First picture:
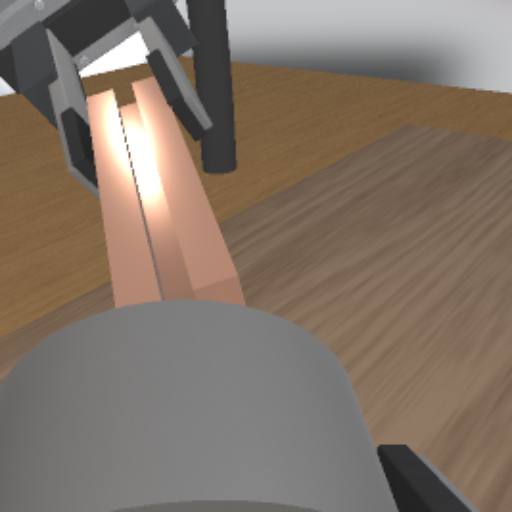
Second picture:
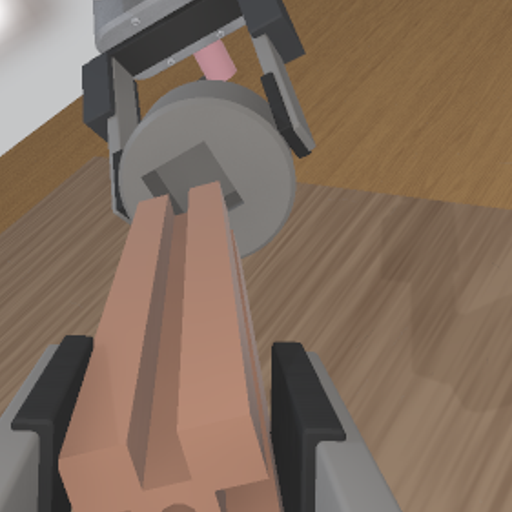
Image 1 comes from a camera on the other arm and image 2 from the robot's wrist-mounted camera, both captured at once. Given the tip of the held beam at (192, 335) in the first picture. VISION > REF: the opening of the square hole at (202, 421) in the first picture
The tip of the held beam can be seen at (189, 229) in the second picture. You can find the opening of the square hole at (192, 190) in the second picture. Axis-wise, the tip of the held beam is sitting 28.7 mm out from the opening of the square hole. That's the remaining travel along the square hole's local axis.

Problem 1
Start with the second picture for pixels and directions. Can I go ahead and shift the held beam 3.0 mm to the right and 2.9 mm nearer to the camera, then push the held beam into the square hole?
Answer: Not yet. That move goes the wrong way. Swing the held beam's rear end 4° to the left and 7° further from the camera, pivoting on its tip. Roll it 17° anticlockwise, as seen from its rear end. Move the held beam 3.0 mm to the left and 2.9 mm nearer to the camera. Then push it straight in.
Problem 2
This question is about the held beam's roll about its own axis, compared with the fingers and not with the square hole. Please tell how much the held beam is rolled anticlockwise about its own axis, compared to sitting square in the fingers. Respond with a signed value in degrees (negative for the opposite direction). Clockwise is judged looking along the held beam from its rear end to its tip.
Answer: +17
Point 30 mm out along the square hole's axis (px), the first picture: (192, 319)
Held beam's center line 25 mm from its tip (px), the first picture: (174, 270)
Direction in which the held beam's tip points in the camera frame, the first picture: [0.20, 0.58, -0.79]
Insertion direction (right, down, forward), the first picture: [0.07, 0.56, -0.82]
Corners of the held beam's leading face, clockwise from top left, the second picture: (138, 202), (219, 180), (240, 257), (161, 277)
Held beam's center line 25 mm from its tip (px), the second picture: (188, 258)
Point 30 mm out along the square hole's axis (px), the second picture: (183, 222)
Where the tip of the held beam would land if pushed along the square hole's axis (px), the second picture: (197, 198)
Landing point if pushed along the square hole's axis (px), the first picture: (201, 434)
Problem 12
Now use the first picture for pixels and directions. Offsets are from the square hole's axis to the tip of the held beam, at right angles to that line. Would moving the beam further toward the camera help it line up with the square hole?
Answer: Yes
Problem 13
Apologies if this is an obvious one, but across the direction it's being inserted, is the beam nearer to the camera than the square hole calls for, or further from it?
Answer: further
